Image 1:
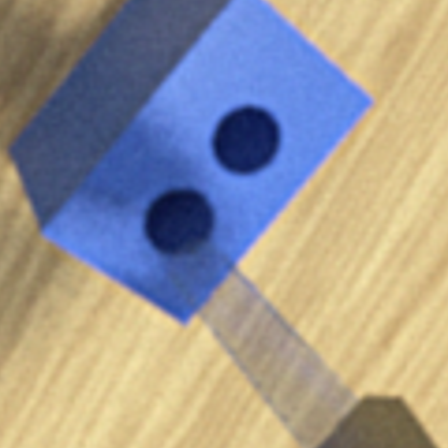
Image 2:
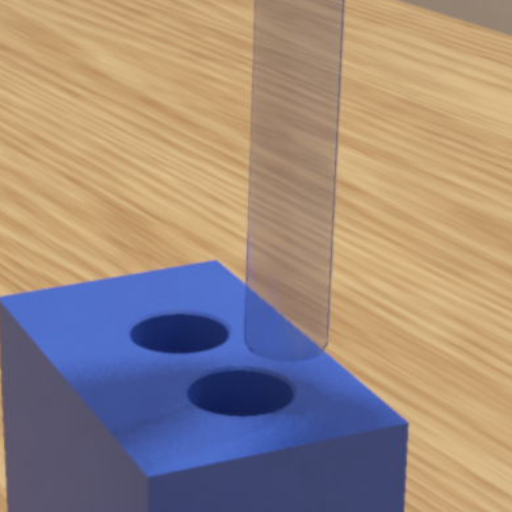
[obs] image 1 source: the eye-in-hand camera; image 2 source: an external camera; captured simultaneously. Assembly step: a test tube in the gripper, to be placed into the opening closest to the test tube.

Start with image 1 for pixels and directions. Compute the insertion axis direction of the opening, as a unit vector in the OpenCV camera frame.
[-0.38, -0.40, 0.83]
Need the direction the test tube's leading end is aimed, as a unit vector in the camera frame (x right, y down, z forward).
[-0.44, -0.39, 0.81]
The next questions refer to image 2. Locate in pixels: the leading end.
(285, 347)
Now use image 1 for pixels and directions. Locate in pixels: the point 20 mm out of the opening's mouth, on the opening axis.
(208, 263)
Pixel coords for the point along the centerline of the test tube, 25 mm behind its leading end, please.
(242, 320)
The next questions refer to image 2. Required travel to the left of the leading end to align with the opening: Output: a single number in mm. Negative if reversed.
5.9
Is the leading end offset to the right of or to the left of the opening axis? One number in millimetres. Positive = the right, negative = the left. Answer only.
5.9
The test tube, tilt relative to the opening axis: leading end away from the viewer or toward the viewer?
toward
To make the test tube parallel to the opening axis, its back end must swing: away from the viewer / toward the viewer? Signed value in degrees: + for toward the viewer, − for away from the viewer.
3
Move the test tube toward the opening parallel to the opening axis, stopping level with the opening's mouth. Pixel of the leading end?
(284, 395)
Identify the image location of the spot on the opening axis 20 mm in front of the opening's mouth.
(241, 250)
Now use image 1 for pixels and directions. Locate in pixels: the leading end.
(195, 264)
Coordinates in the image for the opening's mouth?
(179, 222)
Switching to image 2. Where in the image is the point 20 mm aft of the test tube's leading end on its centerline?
(291, 199)
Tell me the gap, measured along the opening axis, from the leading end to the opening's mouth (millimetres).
7.0
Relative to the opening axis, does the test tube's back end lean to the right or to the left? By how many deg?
1° right
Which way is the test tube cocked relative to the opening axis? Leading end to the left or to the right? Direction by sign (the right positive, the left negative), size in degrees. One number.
-1
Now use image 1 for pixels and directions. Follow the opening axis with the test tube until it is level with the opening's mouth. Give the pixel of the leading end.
(185, 249)
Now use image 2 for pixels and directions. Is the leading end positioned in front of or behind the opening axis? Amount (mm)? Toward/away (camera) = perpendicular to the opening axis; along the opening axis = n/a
1.2 mm in front
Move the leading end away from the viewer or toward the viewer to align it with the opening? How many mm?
1.2 mm away
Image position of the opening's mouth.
(240, 390)
